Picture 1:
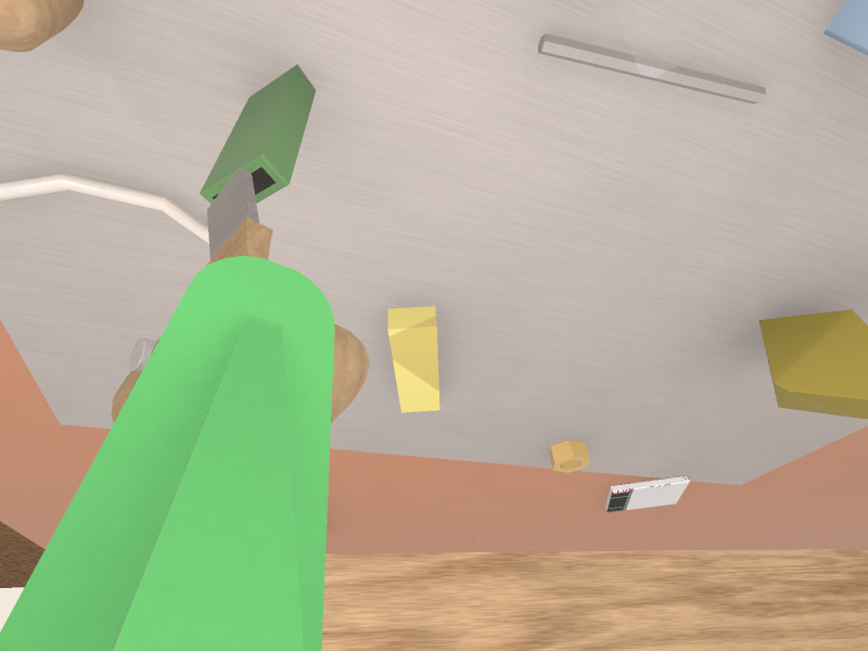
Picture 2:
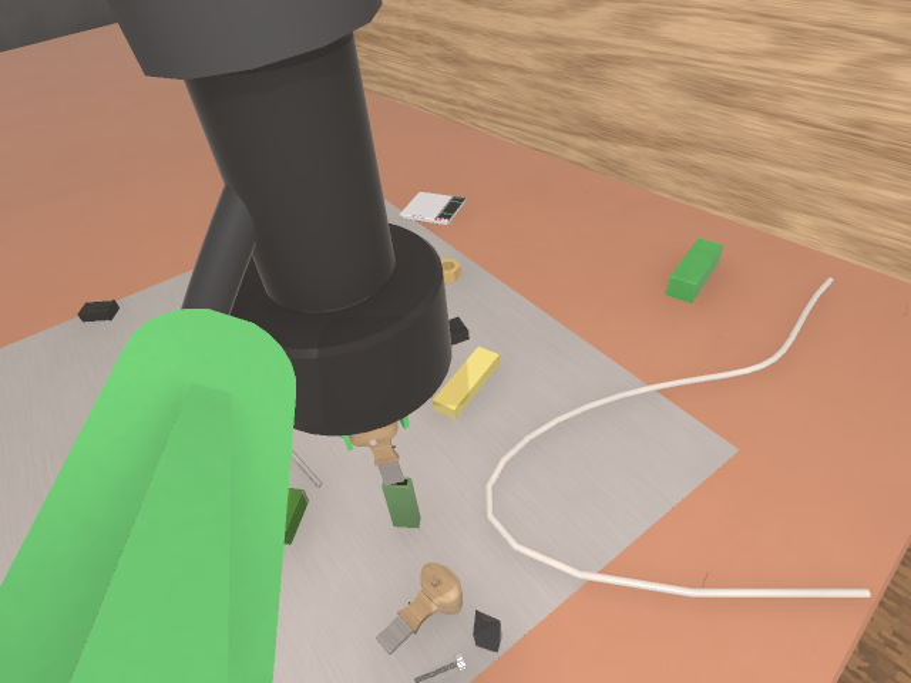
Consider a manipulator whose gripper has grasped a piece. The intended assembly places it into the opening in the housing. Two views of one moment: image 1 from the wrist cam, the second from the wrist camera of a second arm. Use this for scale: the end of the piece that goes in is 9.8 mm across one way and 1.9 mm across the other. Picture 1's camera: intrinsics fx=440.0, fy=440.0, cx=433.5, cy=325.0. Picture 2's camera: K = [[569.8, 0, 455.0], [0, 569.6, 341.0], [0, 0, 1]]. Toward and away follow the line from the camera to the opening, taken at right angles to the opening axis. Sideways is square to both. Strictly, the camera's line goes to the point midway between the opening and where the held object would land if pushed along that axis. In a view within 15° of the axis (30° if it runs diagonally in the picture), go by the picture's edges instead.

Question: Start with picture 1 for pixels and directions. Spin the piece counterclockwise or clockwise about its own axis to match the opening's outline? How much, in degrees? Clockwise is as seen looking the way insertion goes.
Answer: 13° clockwise
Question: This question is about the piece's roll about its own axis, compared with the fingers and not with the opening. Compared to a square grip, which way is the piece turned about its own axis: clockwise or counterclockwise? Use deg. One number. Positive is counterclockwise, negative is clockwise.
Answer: -18
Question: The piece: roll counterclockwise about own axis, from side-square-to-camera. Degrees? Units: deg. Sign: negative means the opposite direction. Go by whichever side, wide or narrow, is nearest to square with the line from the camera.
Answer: -34
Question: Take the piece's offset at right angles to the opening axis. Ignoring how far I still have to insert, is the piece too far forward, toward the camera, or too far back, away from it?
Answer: It's too far forward.
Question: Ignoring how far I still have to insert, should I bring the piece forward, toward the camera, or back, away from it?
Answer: I should bring it back.
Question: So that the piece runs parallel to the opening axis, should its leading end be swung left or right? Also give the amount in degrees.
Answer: 16° right
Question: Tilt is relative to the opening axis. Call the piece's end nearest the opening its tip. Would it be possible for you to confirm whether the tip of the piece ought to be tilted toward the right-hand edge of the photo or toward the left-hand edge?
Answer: It ought to be tilted toward the right-hand edge.
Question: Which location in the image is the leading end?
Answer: (228, 191)
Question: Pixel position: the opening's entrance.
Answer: (243, 190)
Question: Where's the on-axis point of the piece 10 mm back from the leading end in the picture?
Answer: (233, 233)
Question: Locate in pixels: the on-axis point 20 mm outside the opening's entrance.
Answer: (211, 269)
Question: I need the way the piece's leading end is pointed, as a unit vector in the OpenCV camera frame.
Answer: [-0.32, -0.79, 0.53]
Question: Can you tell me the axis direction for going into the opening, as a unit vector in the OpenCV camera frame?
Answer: [-0.06, -0.75, 0.65]
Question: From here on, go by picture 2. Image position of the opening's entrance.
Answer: (396, 481)
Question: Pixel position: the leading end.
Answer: (394, 482)
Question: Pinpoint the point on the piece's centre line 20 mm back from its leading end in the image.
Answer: (383, 451)
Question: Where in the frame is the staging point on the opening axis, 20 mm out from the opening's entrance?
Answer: (390, 458)
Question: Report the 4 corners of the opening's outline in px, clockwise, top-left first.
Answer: (386, 478), (408, 479), (406, 485), (384, 484)
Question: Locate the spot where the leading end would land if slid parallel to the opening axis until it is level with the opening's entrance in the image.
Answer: (395, 485)
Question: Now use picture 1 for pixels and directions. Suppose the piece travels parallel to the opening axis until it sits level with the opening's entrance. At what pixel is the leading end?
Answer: (233, 179)
